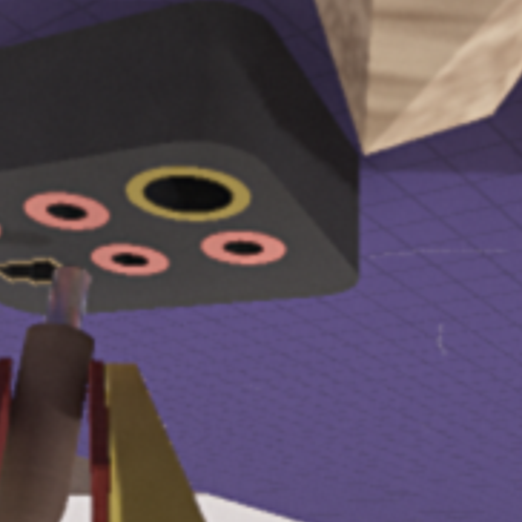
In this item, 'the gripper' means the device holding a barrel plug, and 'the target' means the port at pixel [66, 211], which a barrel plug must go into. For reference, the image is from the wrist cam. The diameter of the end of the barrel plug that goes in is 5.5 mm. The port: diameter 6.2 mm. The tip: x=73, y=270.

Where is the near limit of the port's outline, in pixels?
x=67, y=202

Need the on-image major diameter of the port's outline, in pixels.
43 px

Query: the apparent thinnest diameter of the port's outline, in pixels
17 px

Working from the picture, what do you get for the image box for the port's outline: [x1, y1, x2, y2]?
[45, 202, 88, 220]

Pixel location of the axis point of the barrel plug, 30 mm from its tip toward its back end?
x=36, y=465

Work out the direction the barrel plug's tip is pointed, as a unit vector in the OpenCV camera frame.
[0.17, -0.86, 0.47]

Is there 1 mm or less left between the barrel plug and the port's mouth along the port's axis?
No

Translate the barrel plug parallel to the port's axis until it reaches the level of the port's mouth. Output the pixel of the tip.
x=76, y=241

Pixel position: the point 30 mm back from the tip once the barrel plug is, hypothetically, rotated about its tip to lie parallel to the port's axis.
x=47, y=472

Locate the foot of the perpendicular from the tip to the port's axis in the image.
x=62, y=242

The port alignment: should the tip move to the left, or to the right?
Left

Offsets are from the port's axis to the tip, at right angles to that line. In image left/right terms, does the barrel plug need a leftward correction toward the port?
Yes

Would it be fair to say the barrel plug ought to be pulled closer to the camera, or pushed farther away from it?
pulled

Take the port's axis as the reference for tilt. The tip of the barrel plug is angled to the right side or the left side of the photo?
It is angled to the right side.

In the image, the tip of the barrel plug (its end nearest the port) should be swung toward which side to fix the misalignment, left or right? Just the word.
left

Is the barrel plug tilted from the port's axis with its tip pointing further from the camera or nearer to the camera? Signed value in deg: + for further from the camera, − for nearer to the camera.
6

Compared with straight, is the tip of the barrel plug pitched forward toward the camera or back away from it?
The tip is pitched back away from the camera.

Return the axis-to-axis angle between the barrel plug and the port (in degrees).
7°
